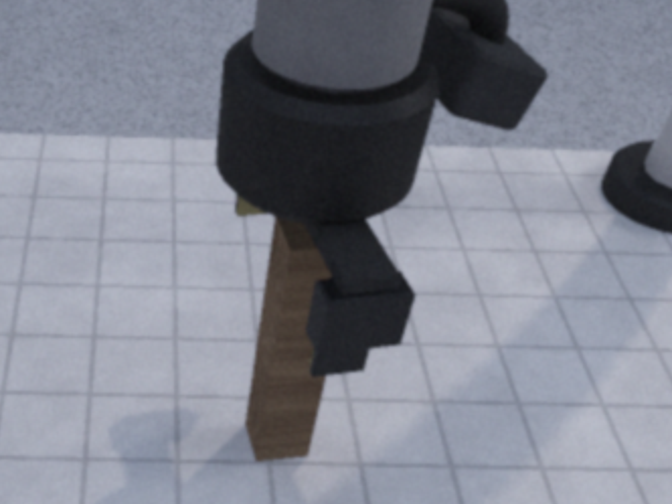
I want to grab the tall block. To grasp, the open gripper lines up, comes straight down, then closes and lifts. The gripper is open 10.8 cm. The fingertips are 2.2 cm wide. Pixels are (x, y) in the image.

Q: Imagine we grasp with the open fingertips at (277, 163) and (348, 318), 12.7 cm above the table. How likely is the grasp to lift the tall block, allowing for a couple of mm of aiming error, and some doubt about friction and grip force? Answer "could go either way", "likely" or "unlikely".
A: could go either way
